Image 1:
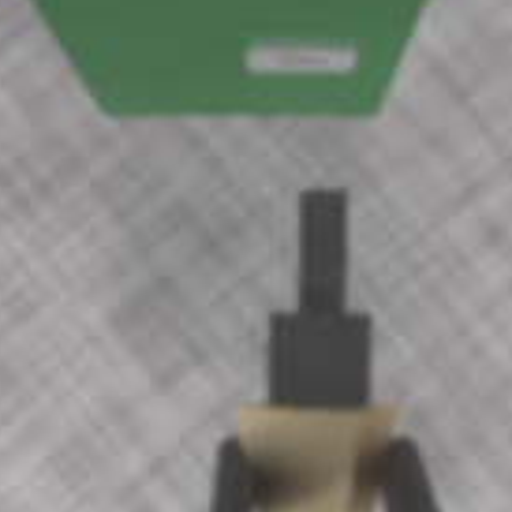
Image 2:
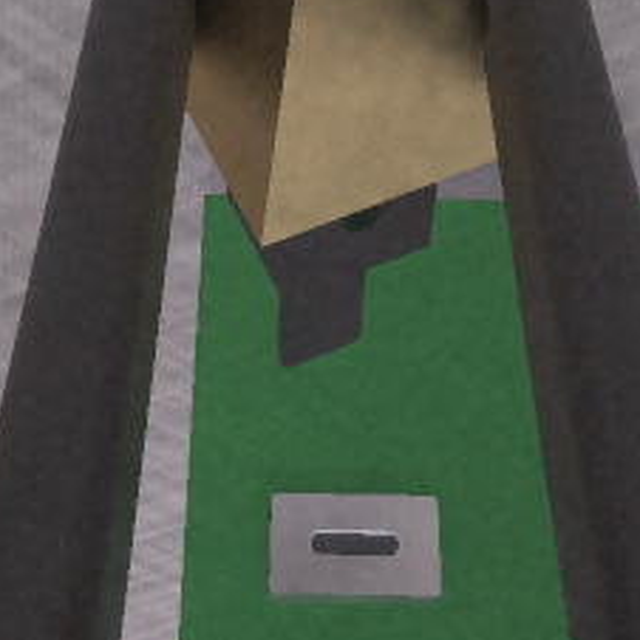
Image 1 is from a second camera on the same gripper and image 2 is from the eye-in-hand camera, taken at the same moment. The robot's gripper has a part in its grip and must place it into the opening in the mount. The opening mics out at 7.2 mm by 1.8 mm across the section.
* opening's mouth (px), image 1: [301, 61]
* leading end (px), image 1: [323, 189]
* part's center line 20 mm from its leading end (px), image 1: [321, 332]
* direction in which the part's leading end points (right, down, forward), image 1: [0.02, -1.00, -0.09]
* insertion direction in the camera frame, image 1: [0.00, -1.00, -0.04]
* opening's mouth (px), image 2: [355, 543]
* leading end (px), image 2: [318, 346]
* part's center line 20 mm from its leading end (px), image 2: [328, 197]
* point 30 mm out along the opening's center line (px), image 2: [370, 368]
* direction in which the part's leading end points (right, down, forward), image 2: [-0.03, 0.70, 0.71]
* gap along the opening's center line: 0.0159 m
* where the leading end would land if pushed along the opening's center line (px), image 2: [314, 437]
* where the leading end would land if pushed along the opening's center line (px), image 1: [323, 81]
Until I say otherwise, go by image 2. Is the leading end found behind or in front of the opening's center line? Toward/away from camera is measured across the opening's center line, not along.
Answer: behind
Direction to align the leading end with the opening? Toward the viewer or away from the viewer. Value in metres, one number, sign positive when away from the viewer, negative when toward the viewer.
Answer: -0.0091
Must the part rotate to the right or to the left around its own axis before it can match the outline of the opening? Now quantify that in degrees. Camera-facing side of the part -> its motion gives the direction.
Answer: 26° left
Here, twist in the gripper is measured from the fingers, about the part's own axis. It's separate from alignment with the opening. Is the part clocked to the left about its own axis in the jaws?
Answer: no
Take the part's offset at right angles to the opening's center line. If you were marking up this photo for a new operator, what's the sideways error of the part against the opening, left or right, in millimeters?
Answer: Left, 3.9 mm
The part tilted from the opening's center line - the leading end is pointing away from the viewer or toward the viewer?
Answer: toward
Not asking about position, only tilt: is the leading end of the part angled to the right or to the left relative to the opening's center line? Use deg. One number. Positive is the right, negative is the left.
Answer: 0
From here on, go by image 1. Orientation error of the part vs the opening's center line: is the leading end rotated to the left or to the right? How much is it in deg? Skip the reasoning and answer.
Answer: 1° right
